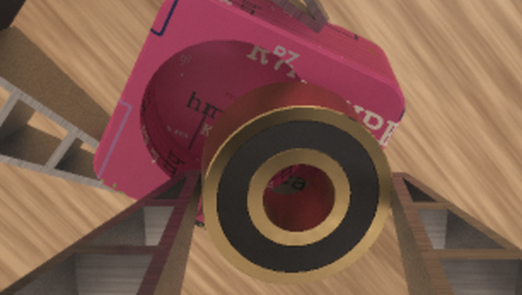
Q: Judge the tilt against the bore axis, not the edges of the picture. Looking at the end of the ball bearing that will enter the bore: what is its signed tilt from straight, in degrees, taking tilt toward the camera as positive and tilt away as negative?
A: -5.8°
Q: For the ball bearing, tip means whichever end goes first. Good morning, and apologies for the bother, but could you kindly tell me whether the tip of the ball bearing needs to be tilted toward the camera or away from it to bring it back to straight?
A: Toward
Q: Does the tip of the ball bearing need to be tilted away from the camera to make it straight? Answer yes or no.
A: no
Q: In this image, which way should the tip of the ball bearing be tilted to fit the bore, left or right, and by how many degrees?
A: Right, 8.0 degrees
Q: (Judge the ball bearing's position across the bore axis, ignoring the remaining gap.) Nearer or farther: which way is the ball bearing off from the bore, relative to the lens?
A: Farther
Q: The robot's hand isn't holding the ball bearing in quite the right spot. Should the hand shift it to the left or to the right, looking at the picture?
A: It should shift it to the left.
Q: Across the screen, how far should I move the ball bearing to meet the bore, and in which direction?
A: 16 mm to the left
